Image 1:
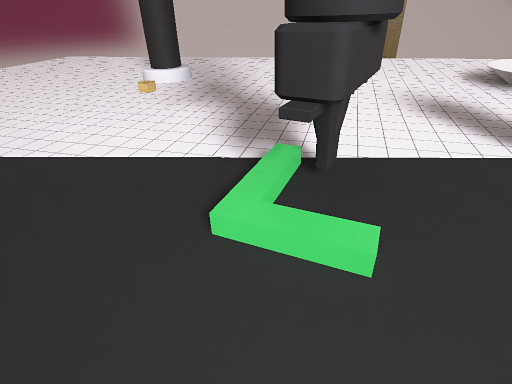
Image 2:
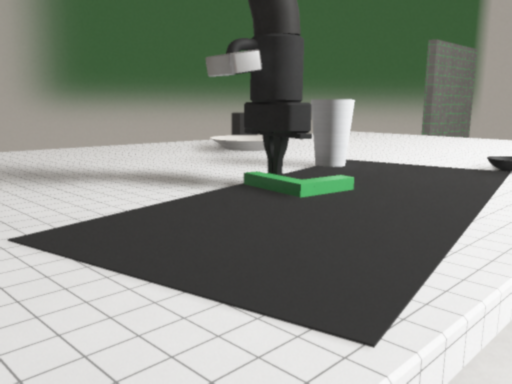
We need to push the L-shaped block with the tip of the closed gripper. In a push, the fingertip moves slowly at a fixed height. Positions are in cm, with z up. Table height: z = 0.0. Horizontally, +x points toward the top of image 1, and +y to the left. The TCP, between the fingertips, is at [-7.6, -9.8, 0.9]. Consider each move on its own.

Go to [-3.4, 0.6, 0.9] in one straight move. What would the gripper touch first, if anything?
The L-shaped block

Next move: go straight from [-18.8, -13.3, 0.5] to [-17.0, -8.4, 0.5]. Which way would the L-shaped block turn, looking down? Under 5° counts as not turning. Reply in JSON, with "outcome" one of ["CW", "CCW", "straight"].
{"outcome": "CW"}

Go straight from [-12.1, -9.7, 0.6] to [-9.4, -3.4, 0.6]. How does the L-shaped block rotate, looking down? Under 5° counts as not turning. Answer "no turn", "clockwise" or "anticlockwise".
anticlockwise

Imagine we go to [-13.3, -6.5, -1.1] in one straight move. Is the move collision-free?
No

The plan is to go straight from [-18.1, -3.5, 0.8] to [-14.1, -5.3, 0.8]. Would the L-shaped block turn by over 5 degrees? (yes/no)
no

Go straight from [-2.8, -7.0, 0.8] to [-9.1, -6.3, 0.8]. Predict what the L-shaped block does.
It slides along with almost no turn.
